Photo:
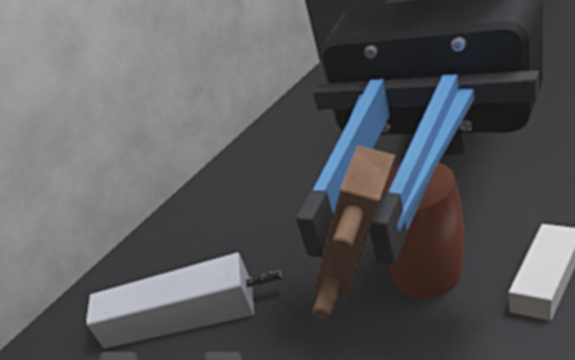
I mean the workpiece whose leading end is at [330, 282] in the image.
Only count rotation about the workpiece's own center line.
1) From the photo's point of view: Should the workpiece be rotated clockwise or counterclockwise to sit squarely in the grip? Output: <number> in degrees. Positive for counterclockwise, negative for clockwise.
22

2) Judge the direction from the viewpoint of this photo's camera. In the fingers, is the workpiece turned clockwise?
yes

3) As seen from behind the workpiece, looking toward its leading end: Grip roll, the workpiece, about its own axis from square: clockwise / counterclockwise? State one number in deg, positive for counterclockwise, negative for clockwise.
22

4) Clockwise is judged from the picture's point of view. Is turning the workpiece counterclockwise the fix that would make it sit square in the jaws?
yes
